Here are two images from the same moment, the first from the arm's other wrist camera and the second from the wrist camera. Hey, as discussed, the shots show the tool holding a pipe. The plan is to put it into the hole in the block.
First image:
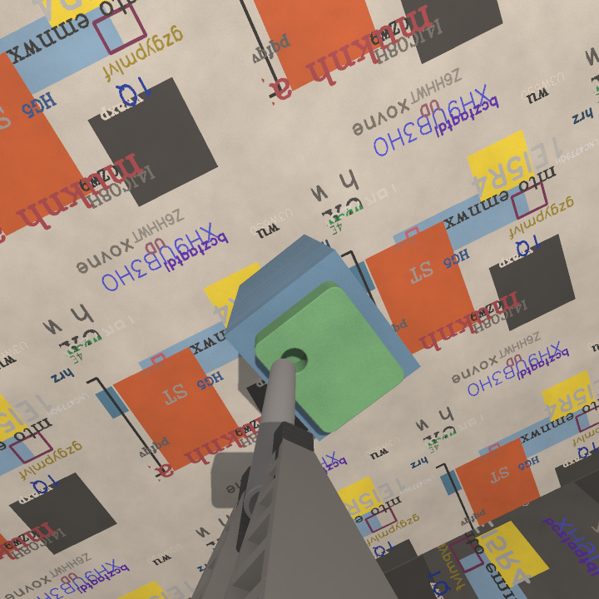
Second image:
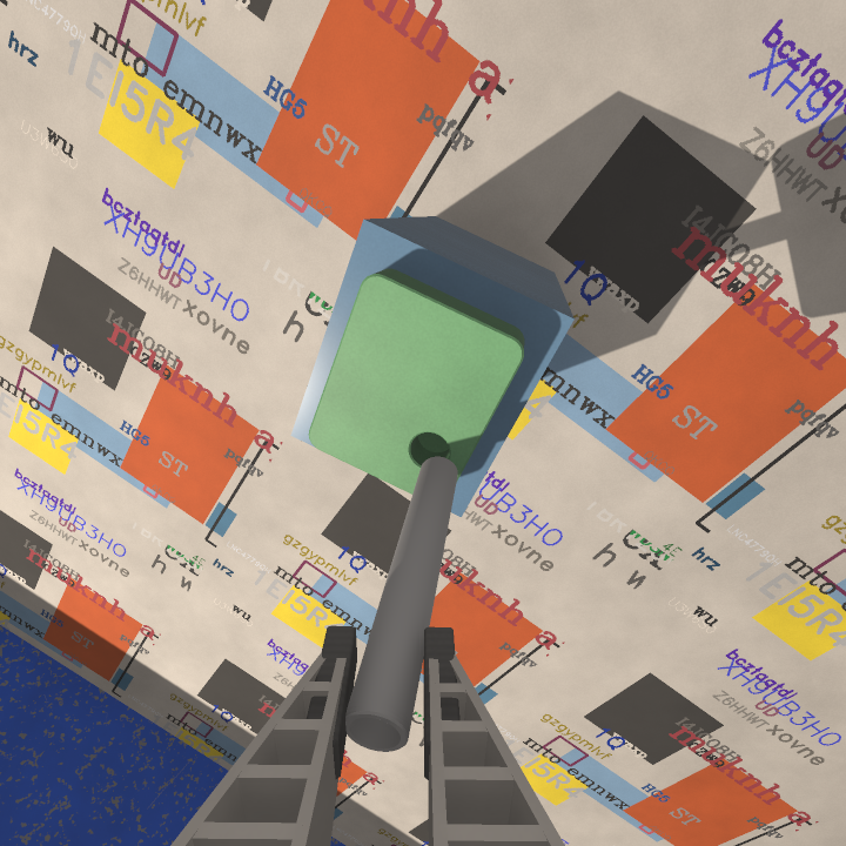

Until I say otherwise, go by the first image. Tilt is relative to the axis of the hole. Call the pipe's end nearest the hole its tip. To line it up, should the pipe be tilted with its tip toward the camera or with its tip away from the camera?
Tilt it 2.7° with its tip toward the camera.
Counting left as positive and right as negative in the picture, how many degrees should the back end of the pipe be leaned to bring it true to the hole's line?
-5.7°
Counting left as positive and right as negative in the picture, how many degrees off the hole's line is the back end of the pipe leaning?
5.7°
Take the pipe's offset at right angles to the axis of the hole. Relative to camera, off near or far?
Far
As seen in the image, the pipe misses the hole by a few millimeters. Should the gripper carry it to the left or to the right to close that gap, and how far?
To the right, 5.3 mm
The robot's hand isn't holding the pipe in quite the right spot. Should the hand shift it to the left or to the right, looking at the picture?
It should shift it to the right.
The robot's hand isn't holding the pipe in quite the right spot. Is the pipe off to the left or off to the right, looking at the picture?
It's off to the left.
